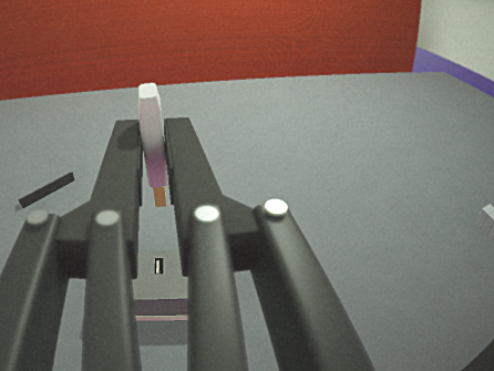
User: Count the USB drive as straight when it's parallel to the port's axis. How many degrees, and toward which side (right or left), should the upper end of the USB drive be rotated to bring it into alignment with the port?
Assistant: 2.0° to the right
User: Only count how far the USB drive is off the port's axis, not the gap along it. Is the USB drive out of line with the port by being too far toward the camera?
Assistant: Yes
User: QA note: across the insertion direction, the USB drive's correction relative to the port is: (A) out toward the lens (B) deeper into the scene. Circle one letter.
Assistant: B
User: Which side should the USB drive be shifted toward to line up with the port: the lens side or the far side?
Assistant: the far side
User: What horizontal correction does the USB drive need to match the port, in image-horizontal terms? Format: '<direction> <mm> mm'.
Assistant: left 4 mm
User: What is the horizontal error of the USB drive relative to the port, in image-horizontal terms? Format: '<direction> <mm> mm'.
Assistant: right 4 mm
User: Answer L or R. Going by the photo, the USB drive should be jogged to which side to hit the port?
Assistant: L
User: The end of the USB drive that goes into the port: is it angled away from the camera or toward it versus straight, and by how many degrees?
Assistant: Away from the camera, 4.3°
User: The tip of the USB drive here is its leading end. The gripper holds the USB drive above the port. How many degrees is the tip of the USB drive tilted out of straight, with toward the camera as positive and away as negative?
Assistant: -4.3°
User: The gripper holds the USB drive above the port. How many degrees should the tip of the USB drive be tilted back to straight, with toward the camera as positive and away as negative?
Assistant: +4.3°
